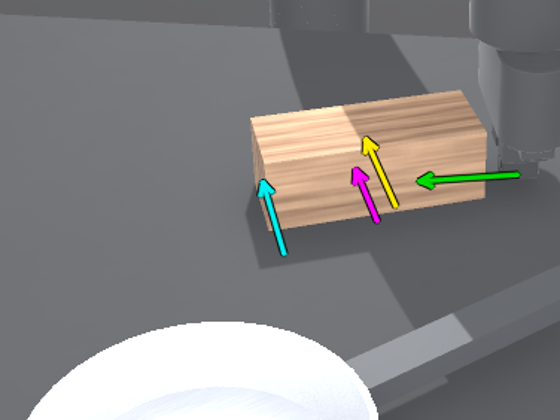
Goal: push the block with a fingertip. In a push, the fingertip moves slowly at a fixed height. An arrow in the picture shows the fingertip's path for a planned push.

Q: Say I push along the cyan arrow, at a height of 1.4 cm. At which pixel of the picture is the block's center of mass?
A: (368, 158)

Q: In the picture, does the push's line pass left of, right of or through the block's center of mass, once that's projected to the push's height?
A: Left of it

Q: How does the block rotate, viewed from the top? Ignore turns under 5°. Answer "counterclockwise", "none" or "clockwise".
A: clockwise
